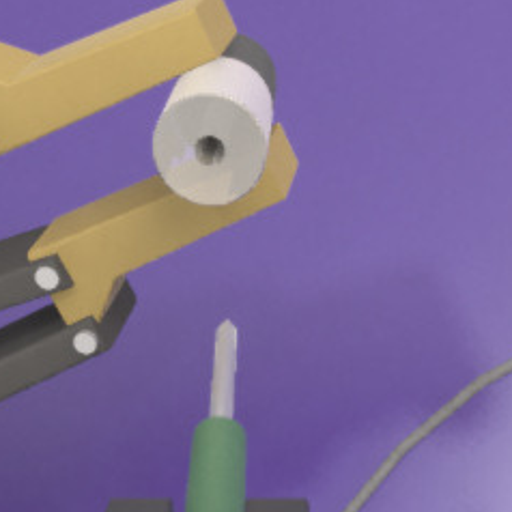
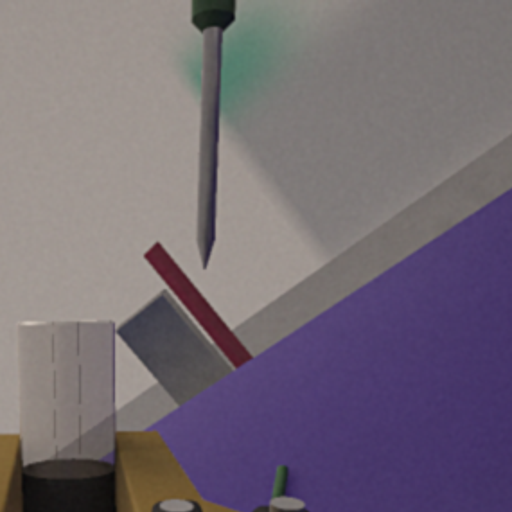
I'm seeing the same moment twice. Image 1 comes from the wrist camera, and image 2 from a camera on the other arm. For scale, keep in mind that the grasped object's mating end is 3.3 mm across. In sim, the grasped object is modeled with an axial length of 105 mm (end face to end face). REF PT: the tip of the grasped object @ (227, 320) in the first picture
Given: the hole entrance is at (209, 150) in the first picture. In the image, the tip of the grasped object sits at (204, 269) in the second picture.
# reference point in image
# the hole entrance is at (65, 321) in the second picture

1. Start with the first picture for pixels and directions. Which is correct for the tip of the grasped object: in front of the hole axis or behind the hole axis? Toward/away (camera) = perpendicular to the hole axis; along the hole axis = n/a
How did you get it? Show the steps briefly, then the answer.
The first picture: leading end at (227, 320), hole at (209, 150)
The second picture: leading end at (204, 269), hole at (65, 321)
Let g be the gap along the axis, d the offset away from the first picture's camera, and s the offset to the right in the first picture
s ≈ 8.8 mm
In the first picture it looks 25.7 mm out along the axis: 0.27 g + 0.96 d - 0.07 s = 25.7
In the second picture it looks 8.8 mm out along the axis: 1.0 g = 8.8
Solving: g = 8.8 mm, d = 24.9 mm
So: behind
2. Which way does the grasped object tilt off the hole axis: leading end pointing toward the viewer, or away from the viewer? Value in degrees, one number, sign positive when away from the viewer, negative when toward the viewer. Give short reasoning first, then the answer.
If it were straight, the grasped object would be seen about 23° from end-on
It's seen about 23° from end-on
Its tail end leans 23 - 23 = 0°
So: 0
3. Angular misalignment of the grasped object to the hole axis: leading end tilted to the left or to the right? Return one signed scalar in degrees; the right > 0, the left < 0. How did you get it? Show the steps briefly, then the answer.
Leading end at (227, 320)
50 mm back along its center line: (217, 470)
If it were straight, that would be at (203, 465)
The difference has a component of 15.0 px to the right
At about 7.55 px/mm, that's 15.0 / 7.55 = 2.0 mm
Its tail end leans asin(2.0 / 50) = 2° that way, so its leading end points to the left
So: -2
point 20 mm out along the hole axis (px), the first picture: (199, 186)
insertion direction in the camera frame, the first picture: [0.00, -0.47, 0.88]
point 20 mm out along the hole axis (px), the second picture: (63, 213)
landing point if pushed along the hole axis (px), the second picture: (204, 319)
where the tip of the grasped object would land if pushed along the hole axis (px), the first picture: (230, 301)
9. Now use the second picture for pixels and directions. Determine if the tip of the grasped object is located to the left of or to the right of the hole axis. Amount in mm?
right, 25.8 mm
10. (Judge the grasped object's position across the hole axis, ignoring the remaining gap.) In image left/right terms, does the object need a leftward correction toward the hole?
Yes
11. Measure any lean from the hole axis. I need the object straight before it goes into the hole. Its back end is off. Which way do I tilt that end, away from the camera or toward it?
Toward the camera.
